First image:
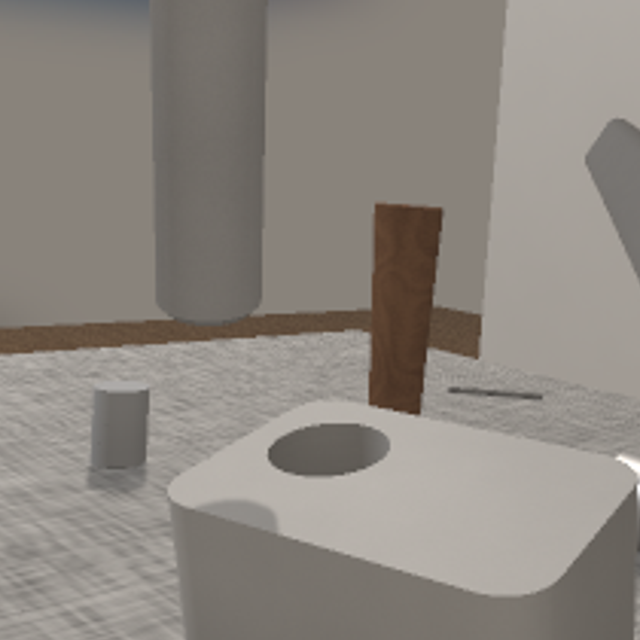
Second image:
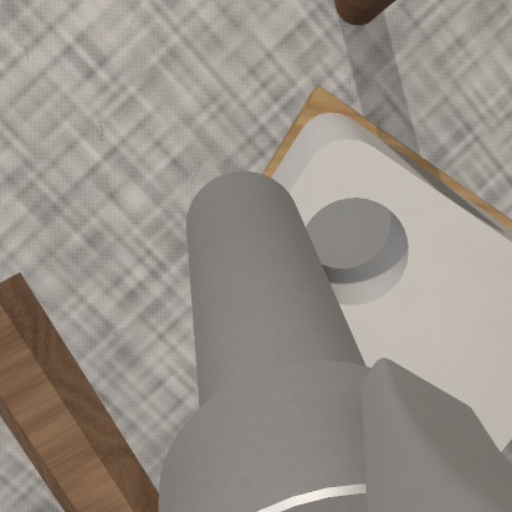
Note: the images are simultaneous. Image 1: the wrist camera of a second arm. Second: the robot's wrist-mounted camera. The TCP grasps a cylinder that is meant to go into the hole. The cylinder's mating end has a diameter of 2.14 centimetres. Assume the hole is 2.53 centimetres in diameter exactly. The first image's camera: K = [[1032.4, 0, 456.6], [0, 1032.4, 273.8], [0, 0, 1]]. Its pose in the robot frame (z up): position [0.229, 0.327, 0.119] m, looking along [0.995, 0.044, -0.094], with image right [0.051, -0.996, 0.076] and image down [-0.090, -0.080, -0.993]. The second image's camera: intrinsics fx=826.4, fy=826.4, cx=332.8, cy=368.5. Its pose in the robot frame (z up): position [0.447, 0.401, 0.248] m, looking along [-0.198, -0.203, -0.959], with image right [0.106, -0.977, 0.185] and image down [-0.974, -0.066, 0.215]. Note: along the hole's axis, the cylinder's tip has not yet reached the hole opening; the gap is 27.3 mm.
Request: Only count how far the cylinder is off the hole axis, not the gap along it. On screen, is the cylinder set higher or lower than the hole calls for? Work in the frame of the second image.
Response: higher

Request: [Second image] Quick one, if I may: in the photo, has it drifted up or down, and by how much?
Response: Up, 13.5 mm

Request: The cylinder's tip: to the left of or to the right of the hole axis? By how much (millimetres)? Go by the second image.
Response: left, 24.0 mm

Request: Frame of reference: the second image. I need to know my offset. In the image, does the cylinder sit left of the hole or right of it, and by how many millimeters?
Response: Left of it, 24.0 mm

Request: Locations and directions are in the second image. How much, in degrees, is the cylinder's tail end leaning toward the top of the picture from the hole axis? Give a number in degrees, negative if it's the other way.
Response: -7

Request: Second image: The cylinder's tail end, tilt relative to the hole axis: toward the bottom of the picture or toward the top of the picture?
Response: down

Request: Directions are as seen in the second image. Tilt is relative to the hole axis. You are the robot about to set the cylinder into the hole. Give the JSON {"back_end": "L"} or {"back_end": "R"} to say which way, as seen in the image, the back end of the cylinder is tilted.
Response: {"back_end": "R"}

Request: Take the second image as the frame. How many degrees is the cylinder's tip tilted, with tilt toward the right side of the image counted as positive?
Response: -6°
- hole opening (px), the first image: (329, 448)
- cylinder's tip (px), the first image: (209, 308)
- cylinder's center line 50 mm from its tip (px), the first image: (209, 71)
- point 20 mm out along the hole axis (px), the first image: (323, 357)
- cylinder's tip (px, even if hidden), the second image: (242, 223)
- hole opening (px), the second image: (353, 252)
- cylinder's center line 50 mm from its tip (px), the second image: (272, 344)
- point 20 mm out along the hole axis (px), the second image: (362, 278)
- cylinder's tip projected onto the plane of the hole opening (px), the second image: (246, 195)
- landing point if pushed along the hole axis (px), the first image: (221, 427)

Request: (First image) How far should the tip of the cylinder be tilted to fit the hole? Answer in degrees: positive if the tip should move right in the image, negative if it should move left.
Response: +5°

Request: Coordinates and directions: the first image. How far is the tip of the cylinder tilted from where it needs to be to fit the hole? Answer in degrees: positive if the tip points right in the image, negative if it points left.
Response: -5°
